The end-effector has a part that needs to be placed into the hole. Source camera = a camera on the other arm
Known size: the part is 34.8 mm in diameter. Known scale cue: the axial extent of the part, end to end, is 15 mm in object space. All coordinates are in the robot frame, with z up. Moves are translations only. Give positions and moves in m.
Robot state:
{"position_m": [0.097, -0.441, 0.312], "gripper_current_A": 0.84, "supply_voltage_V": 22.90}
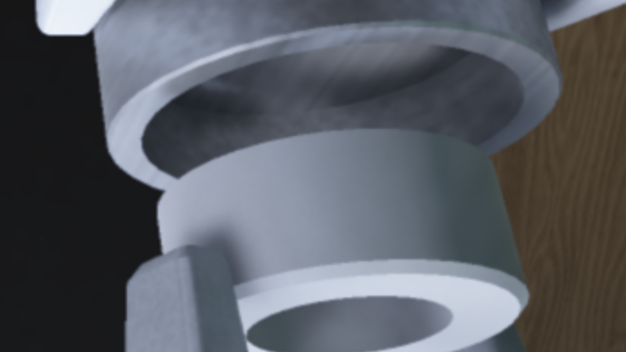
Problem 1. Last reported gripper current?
0.84 A
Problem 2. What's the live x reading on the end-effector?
0.097
